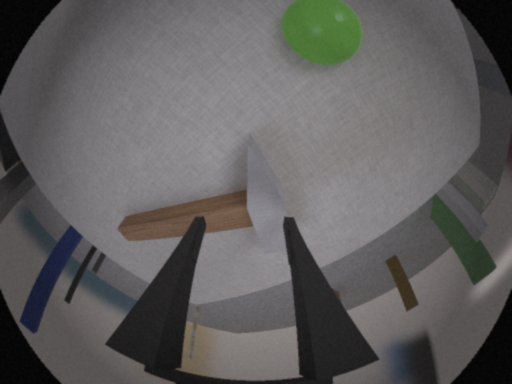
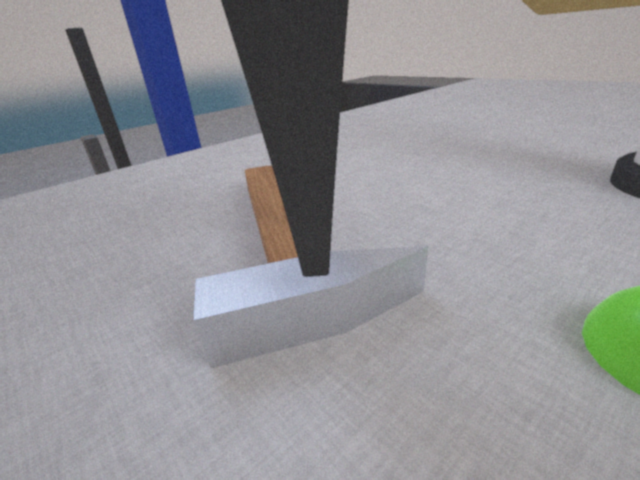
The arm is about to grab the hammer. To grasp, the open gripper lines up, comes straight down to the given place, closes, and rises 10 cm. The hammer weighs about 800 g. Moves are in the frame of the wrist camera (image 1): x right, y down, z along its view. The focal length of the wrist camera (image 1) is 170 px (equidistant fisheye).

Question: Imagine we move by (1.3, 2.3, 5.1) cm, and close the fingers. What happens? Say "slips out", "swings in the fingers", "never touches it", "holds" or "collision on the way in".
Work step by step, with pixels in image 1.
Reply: Open fingertips: (230, 233) and (286, 232)
Their height above the table: 1.3 cm
Way in: a finger hits the hammer at (289, 248).
Answer: collision on the way in

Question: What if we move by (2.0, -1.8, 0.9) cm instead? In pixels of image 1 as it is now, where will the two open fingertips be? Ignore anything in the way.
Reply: (230, 198) and (304, 197)

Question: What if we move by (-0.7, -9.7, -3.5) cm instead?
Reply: (188, 90) and (278, 85)
